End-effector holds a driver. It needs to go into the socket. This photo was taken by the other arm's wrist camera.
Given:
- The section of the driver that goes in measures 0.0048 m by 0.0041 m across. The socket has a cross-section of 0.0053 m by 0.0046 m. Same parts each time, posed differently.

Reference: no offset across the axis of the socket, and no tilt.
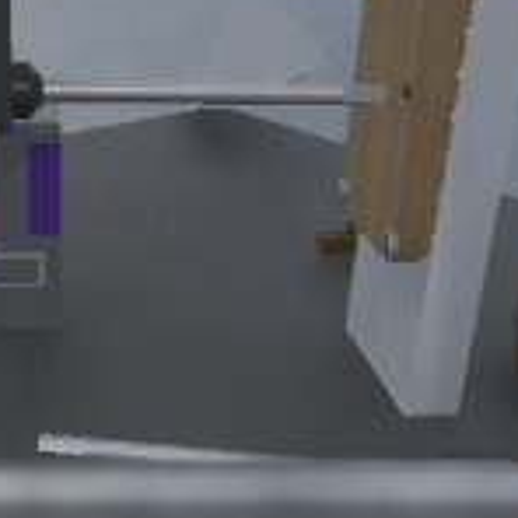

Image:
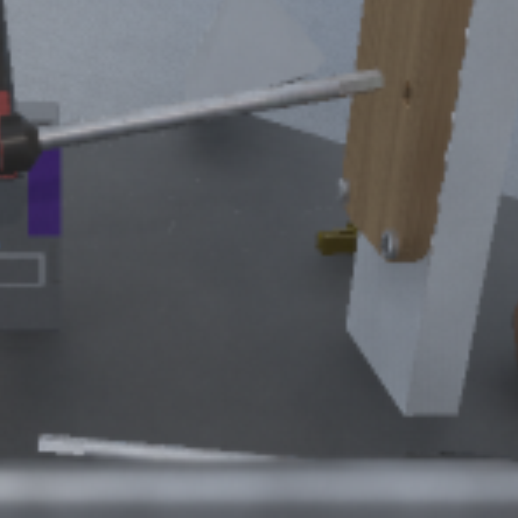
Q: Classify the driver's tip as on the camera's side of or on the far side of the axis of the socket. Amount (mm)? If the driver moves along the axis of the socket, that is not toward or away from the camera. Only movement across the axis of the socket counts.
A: 3.1 mm to the camera's side

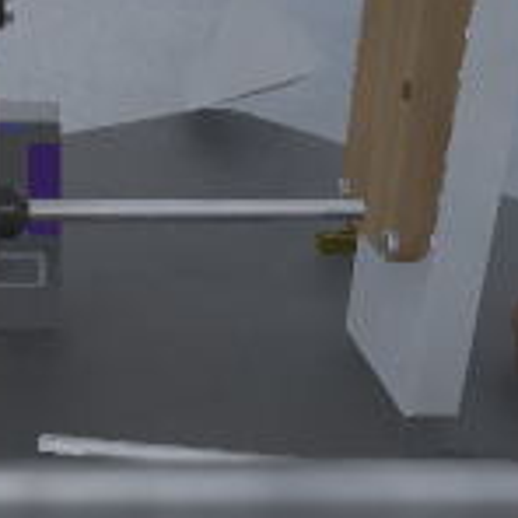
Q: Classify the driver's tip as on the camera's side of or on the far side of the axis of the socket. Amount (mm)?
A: 2.1 mm to the far side

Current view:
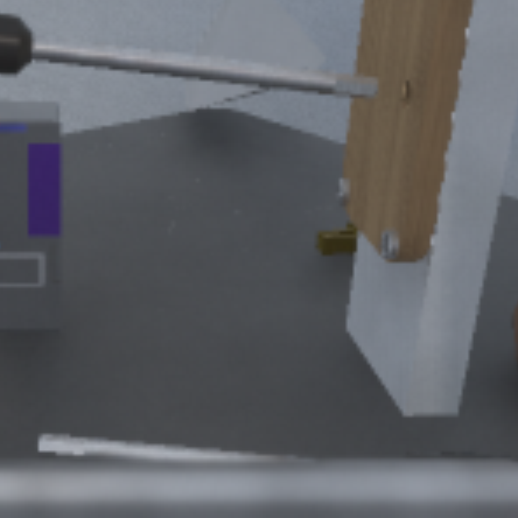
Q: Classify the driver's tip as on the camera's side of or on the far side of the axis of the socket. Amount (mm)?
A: 0.3 mm to the camera's side

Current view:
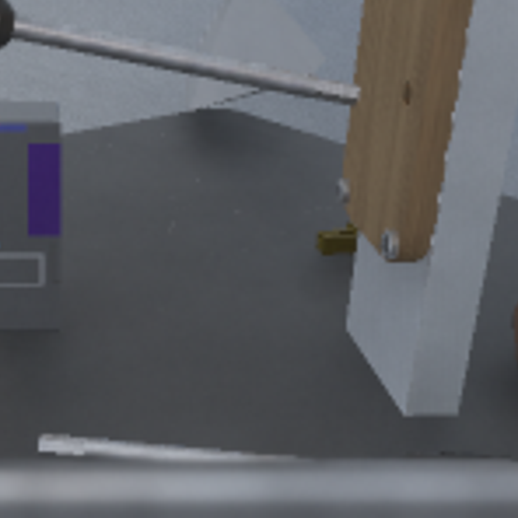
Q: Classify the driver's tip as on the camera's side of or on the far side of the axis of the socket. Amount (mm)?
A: 1.5 mm to the camera's side

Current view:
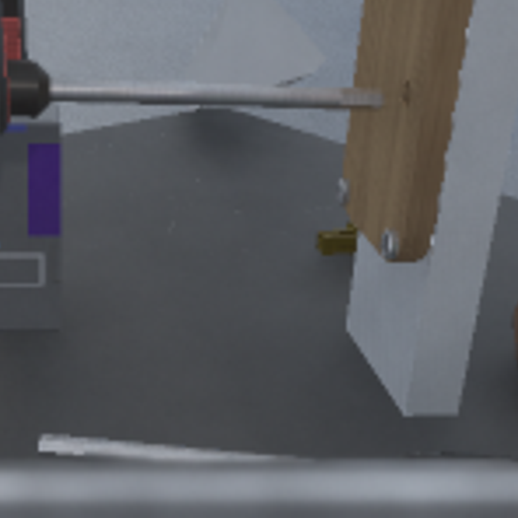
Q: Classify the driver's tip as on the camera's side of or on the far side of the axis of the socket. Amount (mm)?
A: 8.0 mm to the far side

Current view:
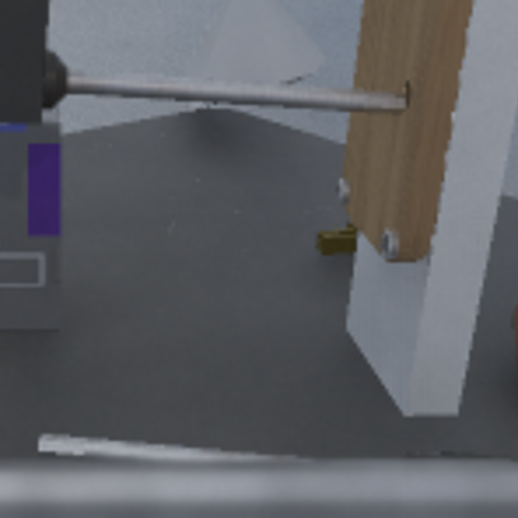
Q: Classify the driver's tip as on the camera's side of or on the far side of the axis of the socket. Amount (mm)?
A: 0.4 mm to the far side
